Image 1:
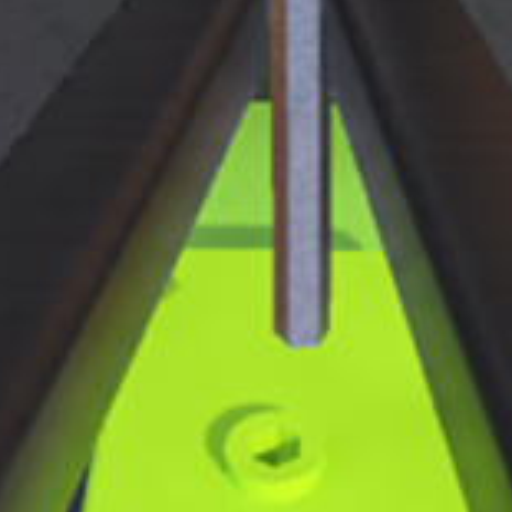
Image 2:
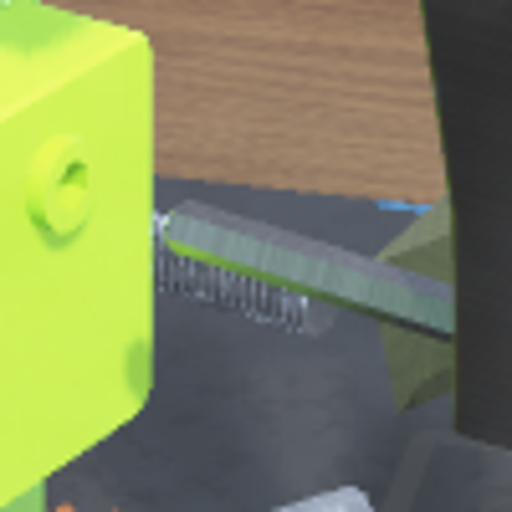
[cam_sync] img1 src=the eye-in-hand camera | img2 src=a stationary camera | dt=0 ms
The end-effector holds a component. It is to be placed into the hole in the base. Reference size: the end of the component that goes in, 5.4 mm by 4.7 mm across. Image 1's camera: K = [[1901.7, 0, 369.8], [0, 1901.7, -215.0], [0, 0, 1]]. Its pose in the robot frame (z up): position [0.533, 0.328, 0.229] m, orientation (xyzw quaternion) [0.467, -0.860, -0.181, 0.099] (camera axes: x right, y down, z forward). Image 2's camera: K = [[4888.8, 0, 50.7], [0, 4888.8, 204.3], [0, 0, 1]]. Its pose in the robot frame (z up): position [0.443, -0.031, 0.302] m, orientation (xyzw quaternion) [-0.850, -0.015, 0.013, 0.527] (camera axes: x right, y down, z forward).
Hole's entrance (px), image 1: [275, 446]
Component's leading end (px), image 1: [302, 333]
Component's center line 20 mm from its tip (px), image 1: [301, 152]
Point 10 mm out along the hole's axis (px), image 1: [274, 364]
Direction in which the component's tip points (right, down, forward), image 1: [-0.01, 0.92, 0.39]
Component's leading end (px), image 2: [177, 224]
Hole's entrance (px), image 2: [72, 185]
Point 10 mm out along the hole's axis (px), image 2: [154, 211]
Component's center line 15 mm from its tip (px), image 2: [305, 266]
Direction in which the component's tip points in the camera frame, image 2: [-0.81, -0.27, 0.52]
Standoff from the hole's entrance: 14.5 mm
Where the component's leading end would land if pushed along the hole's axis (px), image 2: [57, 186]
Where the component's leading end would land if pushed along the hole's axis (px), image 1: [302, 453]

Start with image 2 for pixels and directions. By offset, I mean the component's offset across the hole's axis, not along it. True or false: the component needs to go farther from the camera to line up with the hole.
True

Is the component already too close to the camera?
Yes

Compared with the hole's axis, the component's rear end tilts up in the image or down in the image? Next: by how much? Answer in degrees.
1° down

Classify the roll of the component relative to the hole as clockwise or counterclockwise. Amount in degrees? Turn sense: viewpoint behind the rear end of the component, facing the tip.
23° clockwise

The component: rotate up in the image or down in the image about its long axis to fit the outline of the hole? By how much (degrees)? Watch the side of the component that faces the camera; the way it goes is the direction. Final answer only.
23° down

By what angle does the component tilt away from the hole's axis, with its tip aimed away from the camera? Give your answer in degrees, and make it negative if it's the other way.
0

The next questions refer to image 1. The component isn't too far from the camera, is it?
No, it isn't.

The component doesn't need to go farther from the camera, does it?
Yes, it does.
